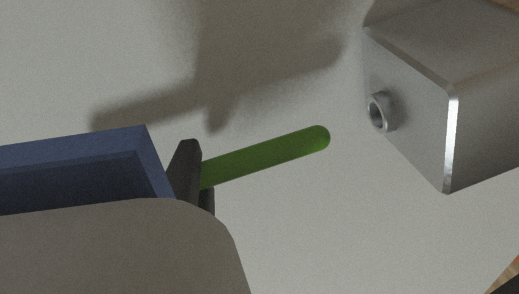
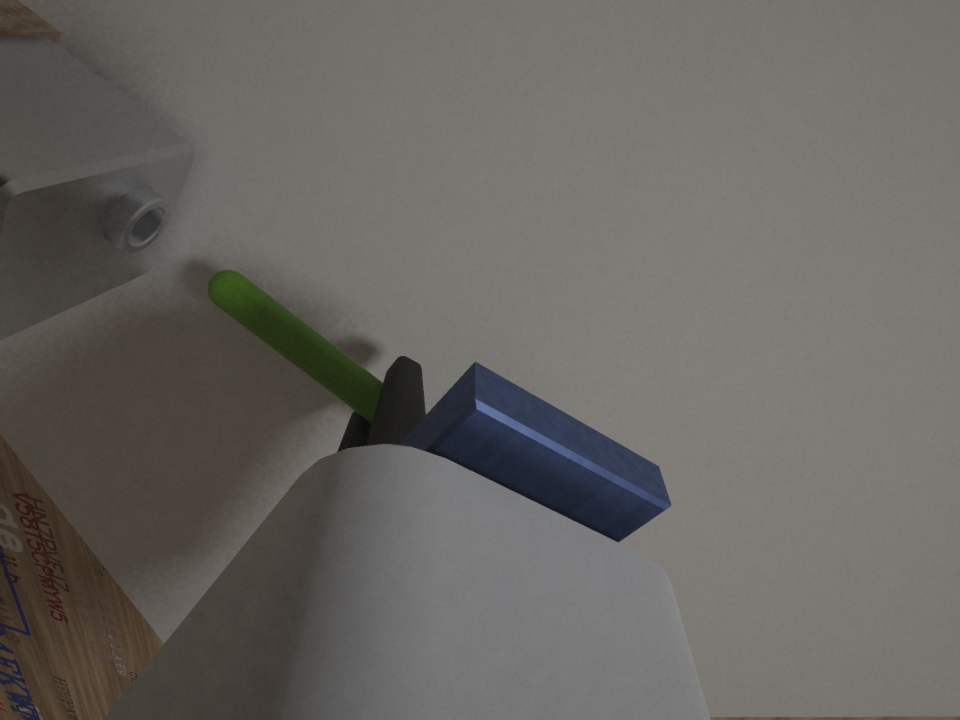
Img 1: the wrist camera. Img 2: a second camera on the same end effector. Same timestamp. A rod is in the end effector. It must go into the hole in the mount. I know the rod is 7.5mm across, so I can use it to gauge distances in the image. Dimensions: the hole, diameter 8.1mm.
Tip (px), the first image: [329, 134]
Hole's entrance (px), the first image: [375, 115]
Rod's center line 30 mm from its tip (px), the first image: [228, 167]
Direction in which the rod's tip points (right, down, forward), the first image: [0.95, -0.30, 0.12]
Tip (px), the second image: [213, 277]
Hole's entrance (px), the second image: [147, 227]
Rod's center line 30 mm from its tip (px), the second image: [344, 377]
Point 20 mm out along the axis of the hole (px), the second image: [239, 293]
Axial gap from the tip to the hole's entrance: 15 mm
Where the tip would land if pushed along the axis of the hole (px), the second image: [144, 228]
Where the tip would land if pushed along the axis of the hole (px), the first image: [376, 116]
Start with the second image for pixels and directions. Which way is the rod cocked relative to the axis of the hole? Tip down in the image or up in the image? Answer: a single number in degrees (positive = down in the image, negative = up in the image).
-1.6
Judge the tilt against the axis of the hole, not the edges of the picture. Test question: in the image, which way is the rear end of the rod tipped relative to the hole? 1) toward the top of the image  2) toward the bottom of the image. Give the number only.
2
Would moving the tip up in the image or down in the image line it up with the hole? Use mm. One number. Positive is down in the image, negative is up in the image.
0
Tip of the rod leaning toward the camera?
Yes
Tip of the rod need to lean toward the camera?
No
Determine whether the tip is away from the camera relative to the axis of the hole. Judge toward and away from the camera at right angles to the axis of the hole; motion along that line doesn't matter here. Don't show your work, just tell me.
No
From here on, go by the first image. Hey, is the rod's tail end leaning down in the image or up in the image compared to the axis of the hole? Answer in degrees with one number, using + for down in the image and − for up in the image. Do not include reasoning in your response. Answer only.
-2.2
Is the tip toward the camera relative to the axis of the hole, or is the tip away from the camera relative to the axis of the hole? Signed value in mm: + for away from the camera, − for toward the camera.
-1
